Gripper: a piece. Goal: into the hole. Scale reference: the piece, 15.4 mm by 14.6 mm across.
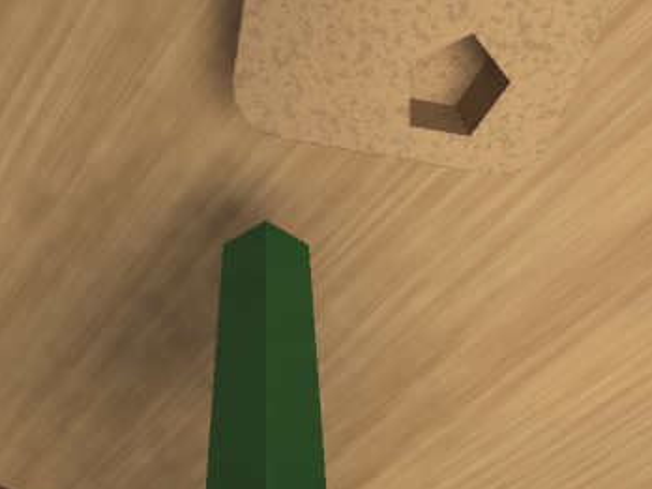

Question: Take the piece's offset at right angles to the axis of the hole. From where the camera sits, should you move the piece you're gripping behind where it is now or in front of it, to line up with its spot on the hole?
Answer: In front
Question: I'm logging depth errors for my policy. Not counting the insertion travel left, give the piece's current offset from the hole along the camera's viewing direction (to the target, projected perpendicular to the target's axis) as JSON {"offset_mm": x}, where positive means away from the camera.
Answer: {"offset_mm": 21}
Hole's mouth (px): [454, 89]
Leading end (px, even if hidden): [266, 252]
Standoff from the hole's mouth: 7 mm
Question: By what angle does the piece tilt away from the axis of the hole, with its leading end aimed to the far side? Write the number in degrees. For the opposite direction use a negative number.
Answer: -8
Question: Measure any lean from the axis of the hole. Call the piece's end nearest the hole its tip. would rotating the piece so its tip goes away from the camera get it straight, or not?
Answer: yes
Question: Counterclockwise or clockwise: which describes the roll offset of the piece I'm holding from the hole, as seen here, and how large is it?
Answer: Counterclockwise, 9°.
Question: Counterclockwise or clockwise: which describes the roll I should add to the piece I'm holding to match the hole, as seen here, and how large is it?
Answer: Clockwise, 9°.
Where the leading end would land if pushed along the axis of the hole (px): [267, 233]
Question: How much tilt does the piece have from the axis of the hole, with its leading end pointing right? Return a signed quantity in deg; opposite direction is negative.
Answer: 0
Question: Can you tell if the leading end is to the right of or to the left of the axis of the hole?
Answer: Left
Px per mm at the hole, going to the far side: 5.9
